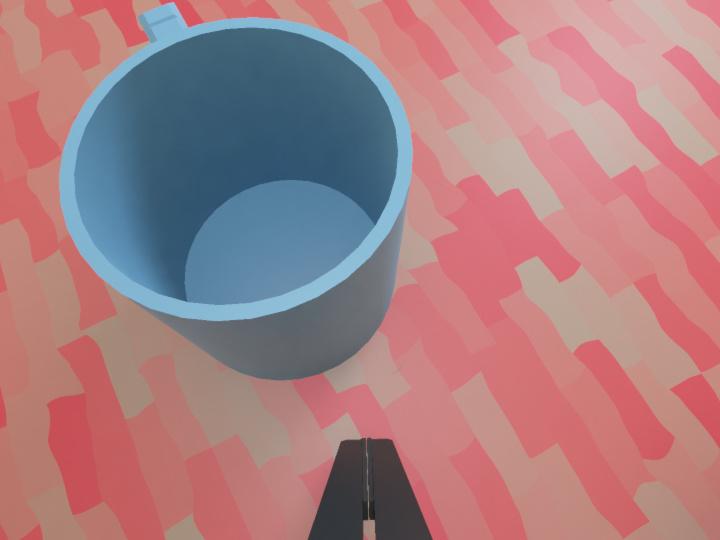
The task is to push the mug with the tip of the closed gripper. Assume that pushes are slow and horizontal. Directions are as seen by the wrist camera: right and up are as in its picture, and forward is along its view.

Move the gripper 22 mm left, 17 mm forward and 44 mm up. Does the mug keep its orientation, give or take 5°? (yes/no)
yes
